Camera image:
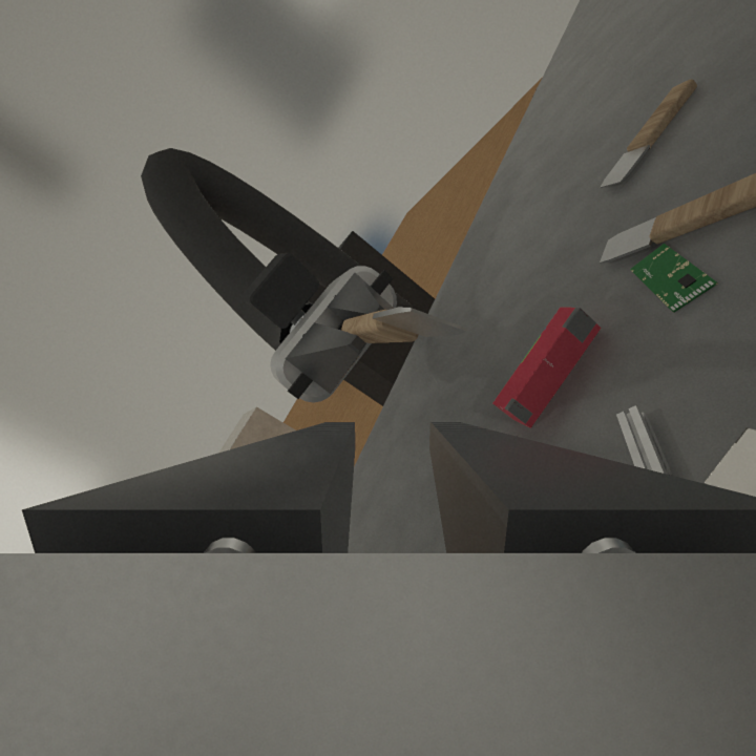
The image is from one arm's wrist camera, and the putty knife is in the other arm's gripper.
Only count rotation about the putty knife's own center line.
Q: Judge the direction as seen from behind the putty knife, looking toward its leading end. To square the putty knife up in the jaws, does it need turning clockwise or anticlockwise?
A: anticlockwise
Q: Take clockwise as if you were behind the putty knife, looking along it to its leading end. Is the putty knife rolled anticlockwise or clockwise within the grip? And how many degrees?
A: clockwise, 23 degrees
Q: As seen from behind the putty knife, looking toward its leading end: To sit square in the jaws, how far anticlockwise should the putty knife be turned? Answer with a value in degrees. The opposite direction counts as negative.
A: 23
